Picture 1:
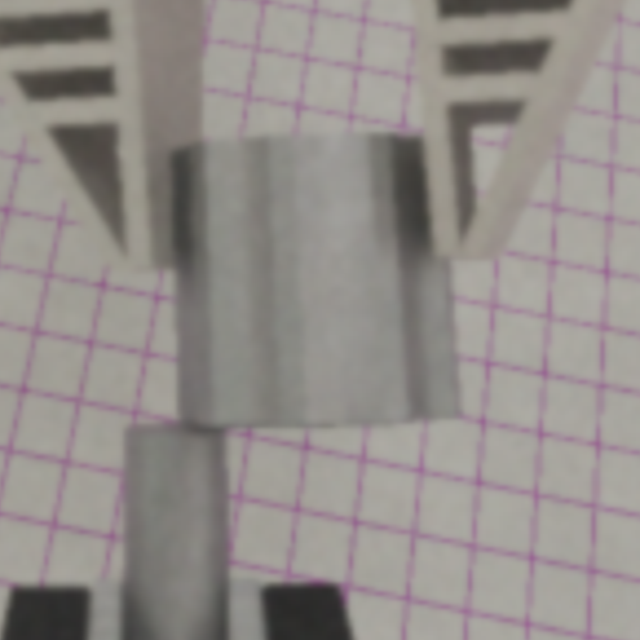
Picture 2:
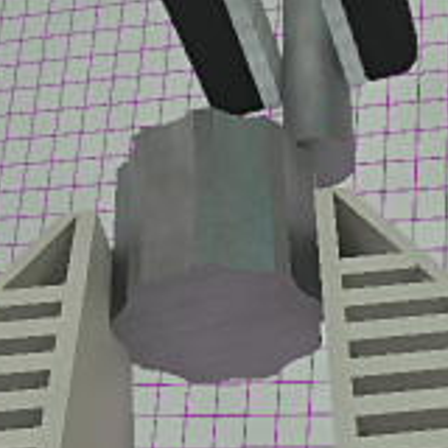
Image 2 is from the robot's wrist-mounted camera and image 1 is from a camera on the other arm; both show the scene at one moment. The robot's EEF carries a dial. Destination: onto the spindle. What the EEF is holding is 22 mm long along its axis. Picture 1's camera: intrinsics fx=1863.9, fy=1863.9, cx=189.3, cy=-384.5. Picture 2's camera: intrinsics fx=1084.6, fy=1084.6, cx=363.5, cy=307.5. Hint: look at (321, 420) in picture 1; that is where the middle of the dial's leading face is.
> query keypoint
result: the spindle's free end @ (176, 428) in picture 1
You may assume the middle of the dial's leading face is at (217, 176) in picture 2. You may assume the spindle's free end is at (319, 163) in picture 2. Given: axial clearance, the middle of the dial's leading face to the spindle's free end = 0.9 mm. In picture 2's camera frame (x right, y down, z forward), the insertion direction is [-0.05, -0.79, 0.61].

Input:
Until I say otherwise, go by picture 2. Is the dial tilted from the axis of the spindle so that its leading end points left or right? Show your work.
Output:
Leading end at (217, 176)
20 mm back along its center line: (220, 314)
If it were straight, that would be at (210, 309)
The difference has a component of 9.3 px right
At about 9.26 px/mm, that's 9.3 / 9.26 = 1.0 mm
Its rear end leans asin(1.0 / 20) = 3° that way, so its leading end points left
So: Left
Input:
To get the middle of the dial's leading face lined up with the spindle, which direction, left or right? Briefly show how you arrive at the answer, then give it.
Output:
Leading end at (217, 176), spindle at (319, 163)
Gap along the axis ≈ 0.9 mm
Pushed straight on, it lands at (217, 171)
Its miss has a component of 101.2 px left
Scale that way ≈ 8.36 px/mm
Offset = 101.2 / 8.36 = 12.1 mm
So: Right
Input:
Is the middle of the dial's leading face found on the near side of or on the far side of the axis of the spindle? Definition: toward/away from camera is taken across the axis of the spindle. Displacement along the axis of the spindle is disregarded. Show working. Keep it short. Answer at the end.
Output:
Picture 2: leading end at (217, 176), spindle at (319, 163)
Picture 1: leading end at (321, 420), spindle at (176, 428)
Let g be the gap along the axis, d the offset away from picture 2's camera, and s the offset to the right in picture 2
s ≈ -12.1 mm
In picture 2 it looks 1.3 mm out along the axis: 0.71 g + 0.71 d + 0.05 s = 1.3
In picture 1 it looks 0.6 mm out along the axis: 0.99 g + 0.11 d + 0.04 s = 0.6
Solving: g = 0.9 mm, d = 1.8 mm
So: Far side
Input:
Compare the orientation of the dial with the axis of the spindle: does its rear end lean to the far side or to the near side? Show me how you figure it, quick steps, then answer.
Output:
Leading end at (217, 176)
20 mm back along its center line: (220, 314)
If it were straight, that would be at (210, 309)
The difference has a component of 5.3 px to the far side
At about 5.58 px/mm, that's 5.3 / 5.58 = 0.9 mm
Its rear end leans asin(0.9 / 20) = 3° that way, so its leading end points to the near side
So: Far side
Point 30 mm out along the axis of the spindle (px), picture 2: (325, 370)
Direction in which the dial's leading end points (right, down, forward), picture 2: [-0.09, -0.82, 0.56]
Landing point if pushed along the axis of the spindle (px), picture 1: (321, 432)
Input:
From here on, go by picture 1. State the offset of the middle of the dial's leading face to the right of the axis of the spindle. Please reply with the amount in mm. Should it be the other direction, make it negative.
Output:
12.0
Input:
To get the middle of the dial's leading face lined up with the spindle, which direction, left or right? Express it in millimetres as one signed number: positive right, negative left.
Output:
-12.0
